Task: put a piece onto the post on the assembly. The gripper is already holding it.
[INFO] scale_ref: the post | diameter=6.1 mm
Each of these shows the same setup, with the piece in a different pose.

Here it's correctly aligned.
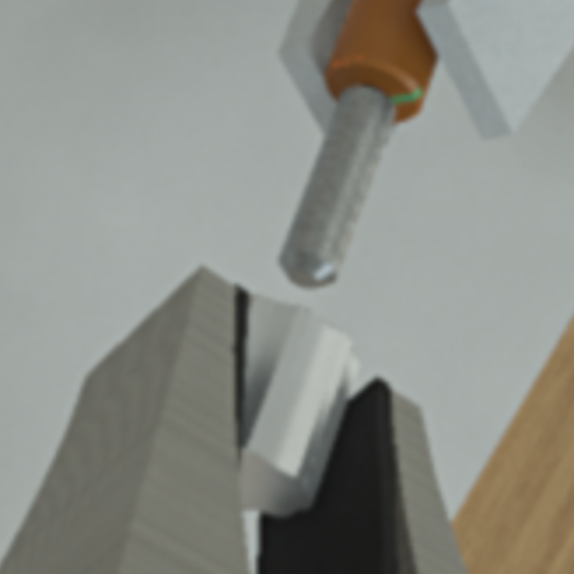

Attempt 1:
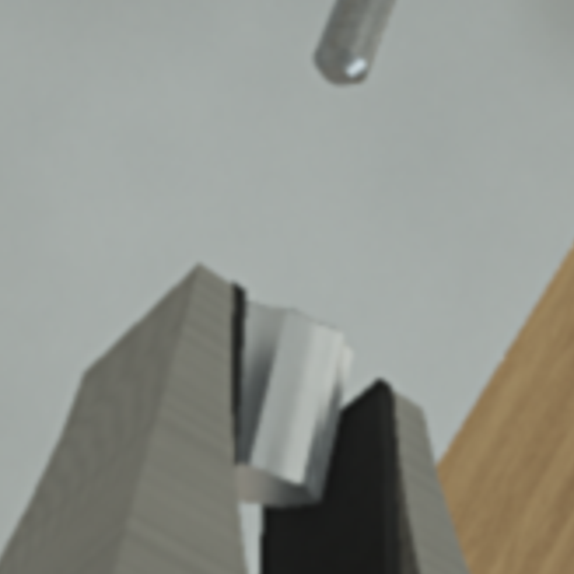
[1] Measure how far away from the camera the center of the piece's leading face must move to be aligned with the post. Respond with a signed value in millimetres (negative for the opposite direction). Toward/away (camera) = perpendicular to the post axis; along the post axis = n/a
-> 1.1
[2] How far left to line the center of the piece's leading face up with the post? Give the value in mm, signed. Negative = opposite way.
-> 3.2
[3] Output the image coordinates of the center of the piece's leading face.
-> (272, 330)
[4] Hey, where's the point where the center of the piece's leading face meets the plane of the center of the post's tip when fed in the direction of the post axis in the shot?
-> (367, 81)
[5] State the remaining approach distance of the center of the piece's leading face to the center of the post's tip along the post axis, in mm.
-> 30.8 mm

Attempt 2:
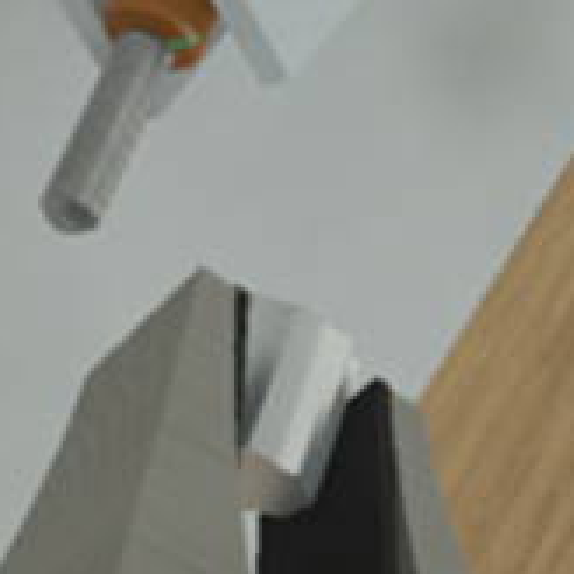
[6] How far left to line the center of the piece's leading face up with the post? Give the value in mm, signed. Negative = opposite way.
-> 23.3
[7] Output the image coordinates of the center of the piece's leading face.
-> (281, 336)
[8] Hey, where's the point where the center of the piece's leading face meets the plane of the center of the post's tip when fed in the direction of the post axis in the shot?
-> (289, 313)
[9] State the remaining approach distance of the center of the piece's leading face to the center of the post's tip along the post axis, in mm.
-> 2.6 mm

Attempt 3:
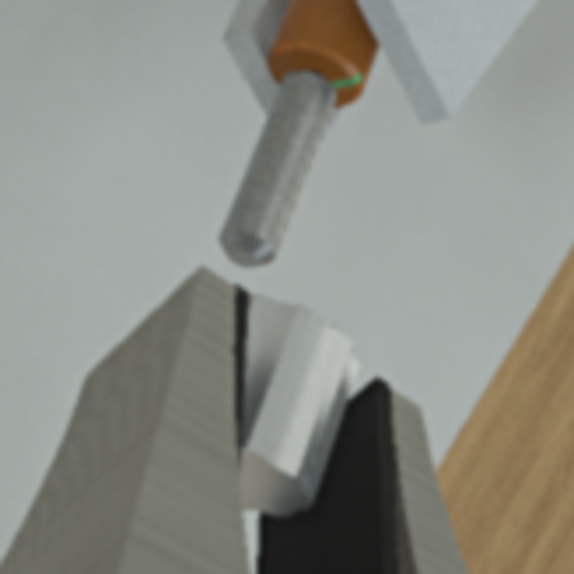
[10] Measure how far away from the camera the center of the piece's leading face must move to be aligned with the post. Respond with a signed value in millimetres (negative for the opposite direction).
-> 3.8
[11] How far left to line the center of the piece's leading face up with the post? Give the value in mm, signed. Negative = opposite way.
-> 6.3
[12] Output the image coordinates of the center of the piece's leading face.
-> (282, 336)
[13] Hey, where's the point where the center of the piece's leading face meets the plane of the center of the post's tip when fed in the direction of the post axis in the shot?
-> (308, 264)
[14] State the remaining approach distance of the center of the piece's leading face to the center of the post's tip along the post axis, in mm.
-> 8.4 mm

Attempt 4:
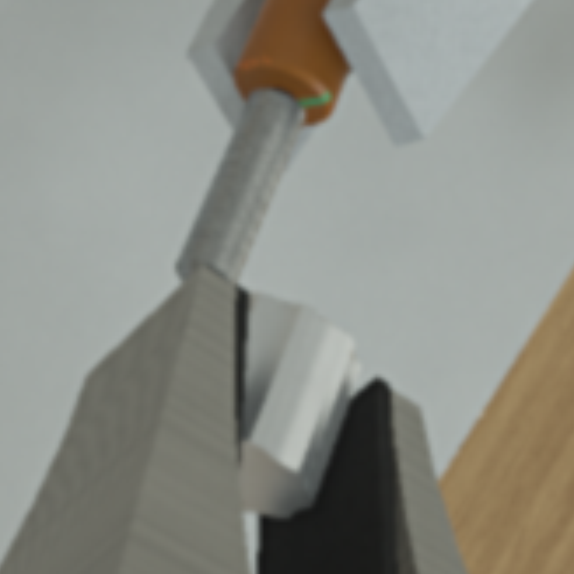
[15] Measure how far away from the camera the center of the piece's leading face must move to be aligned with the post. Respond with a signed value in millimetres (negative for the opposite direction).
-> -1.2
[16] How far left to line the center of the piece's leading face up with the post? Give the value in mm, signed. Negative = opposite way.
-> 9.3
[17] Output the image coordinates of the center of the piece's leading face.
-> (284, 338)
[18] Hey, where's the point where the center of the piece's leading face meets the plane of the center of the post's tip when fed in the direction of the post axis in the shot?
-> (287, 331)
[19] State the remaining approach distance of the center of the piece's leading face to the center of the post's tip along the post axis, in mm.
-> 0.8 mm
